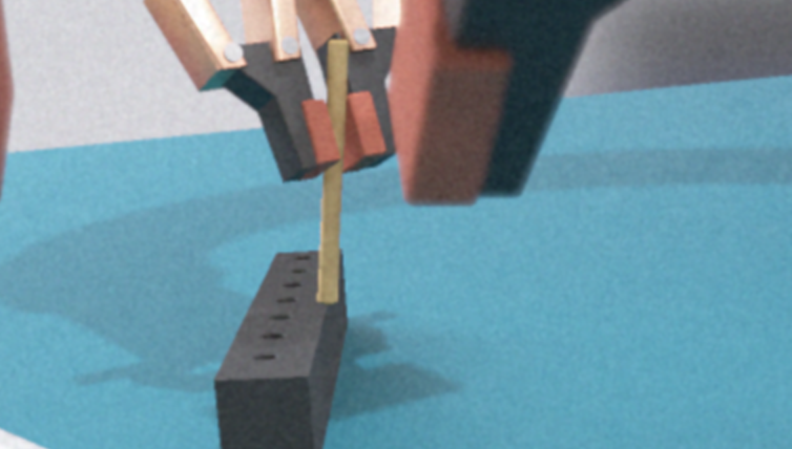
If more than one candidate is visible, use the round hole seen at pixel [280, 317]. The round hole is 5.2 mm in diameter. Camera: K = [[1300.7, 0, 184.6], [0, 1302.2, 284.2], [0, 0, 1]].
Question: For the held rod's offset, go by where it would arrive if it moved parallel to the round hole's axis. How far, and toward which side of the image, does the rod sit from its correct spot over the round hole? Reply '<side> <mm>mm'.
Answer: right 12.0mm

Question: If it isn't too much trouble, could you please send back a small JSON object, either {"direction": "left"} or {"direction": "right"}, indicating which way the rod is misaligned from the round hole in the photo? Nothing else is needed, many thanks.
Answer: {"direction": "right"}

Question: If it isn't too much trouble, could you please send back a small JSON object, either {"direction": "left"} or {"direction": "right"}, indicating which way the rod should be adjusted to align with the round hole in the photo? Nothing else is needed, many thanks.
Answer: {"direction": "left"}

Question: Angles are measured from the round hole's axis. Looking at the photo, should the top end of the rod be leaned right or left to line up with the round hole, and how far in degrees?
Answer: Left, 7°

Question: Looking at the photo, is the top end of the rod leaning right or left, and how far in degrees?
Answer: Right, 7°

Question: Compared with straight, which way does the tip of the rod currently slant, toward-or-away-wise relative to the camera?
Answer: Toward the camera

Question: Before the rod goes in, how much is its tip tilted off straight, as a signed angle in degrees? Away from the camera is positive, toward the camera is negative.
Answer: -3°
